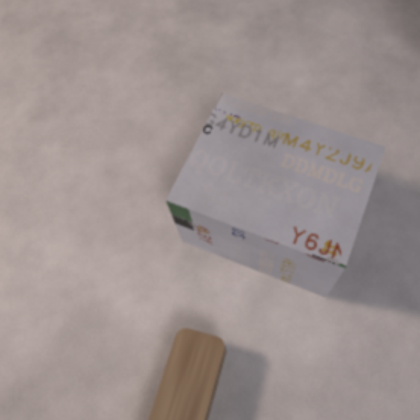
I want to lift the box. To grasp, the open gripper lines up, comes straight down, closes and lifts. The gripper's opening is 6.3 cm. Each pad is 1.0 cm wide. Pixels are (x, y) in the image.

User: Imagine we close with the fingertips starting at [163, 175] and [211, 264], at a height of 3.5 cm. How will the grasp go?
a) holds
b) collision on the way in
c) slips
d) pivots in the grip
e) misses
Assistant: c
